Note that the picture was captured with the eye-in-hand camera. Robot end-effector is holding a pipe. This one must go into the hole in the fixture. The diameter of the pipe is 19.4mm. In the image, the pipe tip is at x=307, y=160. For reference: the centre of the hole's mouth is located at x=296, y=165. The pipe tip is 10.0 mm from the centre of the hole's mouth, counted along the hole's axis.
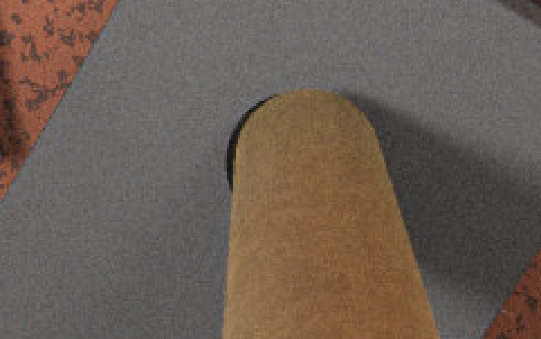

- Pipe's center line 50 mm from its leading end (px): x=322, y=287
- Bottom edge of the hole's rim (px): x=296, y=237
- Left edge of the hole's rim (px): x=225, y=162
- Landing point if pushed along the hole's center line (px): x=319, y=146
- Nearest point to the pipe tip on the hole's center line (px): x=283, y=179
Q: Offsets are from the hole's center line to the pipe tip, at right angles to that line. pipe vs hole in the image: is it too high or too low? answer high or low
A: high
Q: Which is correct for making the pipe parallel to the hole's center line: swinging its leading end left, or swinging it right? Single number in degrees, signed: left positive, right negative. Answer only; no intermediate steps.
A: -11
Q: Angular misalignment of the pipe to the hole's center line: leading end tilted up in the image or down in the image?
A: Up
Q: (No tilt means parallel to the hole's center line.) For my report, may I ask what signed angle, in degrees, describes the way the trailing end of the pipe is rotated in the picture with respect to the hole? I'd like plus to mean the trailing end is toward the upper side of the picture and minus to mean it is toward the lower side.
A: -3°
